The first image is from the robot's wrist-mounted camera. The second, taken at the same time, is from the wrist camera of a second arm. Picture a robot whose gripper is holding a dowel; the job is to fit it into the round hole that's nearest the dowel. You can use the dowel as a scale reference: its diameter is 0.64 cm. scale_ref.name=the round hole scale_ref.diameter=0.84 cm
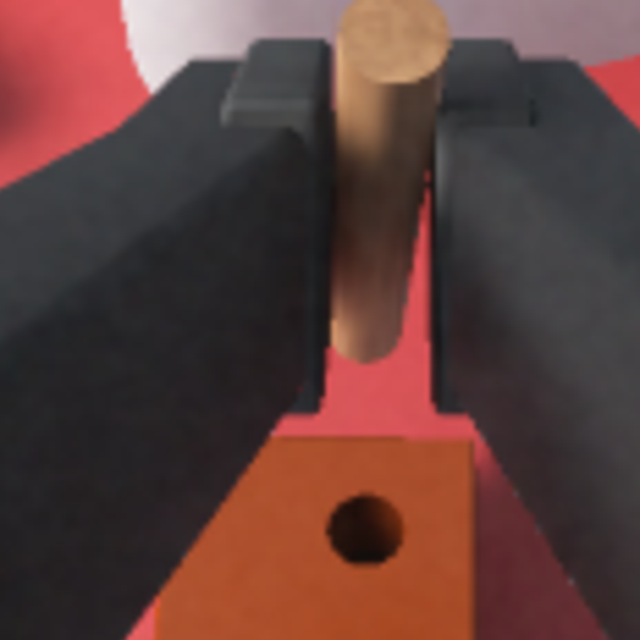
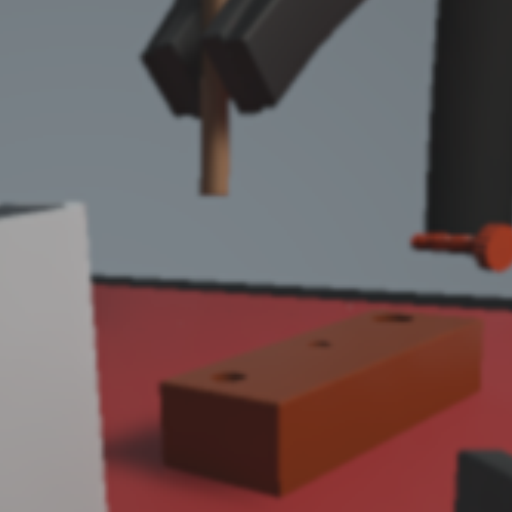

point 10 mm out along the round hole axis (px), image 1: (365, 497)
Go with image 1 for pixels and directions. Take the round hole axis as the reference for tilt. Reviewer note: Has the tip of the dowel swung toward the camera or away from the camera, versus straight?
The tip has swung 8° away from the camera.
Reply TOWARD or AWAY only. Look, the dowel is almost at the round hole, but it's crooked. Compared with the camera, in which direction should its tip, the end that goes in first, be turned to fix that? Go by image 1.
TOWARD
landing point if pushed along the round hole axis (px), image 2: (219, 379)
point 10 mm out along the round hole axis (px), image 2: (227, 335)
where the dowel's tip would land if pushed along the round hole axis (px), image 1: (368, 503)
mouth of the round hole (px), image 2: (228, 377)
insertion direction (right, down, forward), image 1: [0.03, 0.66, 0.75]
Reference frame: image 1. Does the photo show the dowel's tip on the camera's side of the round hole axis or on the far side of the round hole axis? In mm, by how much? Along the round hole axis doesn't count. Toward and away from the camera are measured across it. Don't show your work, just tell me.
far side, 3.1 mm
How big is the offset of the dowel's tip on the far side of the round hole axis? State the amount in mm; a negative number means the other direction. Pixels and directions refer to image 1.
+3.1
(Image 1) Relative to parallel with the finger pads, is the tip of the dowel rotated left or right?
left
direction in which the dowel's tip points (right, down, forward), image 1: [-0.01, 0.55, 0.83]
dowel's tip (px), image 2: (214, 195)
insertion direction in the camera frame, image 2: [0.07, 0.96, 0.27]
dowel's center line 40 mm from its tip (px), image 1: (386, 113)
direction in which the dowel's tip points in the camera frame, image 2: [0.00, 0.99, 0.14]
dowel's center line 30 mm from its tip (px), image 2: (216, 53)
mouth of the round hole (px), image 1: (365, 530)
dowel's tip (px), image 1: (365, 327)
